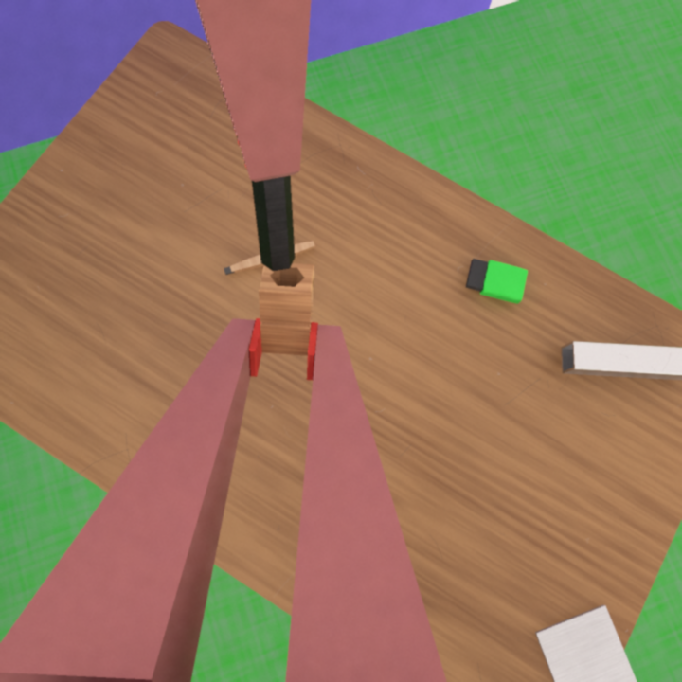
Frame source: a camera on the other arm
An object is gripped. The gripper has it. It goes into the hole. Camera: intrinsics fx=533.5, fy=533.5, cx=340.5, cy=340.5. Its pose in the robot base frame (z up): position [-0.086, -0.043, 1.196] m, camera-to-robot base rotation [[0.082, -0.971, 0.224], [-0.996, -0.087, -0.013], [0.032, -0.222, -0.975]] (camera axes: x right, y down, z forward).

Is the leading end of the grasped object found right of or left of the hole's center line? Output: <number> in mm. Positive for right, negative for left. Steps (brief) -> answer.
Leading end at (278, 262), hole at (287, 276)
Gap along the axis ≈ 6.4 mm
Pushed straight in, it lands at (278, 279)
Its miss has a component of 8.7 px left
Scale that way ≈ 3.44 px/mm
Offset = 8.7 / 3.44 = 2.5 mm
So: -2.5

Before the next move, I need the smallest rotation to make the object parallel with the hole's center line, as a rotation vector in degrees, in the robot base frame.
[2, 1, -1]

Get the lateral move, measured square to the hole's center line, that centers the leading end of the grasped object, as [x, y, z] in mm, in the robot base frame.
[1.5, -2.3, -0.9]

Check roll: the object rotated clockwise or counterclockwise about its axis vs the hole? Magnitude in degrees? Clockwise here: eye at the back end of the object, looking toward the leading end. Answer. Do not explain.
Counterclockwise, 18 deg

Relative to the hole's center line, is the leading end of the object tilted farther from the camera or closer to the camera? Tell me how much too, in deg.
Farther, 1 deg

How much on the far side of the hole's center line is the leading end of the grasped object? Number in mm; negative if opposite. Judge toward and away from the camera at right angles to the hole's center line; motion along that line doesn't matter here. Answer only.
-1.4

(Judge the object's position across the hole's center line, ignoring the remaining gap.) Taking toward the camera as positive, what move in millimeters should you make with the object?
-1.4 mm

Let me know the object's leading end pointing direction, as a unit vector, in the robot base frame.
[-0.50, -0.05, -0.87]

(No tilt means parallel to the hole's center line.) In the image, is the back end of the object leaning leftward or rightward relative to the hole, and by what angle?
Leftward, 3°

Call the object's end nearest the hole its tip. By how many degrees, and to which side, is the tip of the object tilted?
3° to the right

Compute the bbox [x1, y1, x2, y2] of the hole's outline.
[270, 266, 303, 286]

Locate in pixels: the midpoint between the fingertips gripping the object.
(264, 152)

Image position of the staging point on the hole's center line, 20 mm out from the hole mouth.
(287, 218)

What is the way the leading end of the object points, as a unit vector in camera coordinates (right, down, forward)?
[-0.02, 0.68, 0.73]

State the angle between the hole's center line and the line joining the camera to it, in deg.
50 deg

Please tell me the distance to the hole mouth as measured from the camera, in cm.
15.8 cm

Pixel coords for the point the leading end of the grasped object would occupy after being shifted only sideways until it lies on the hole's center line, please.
(287, 259)
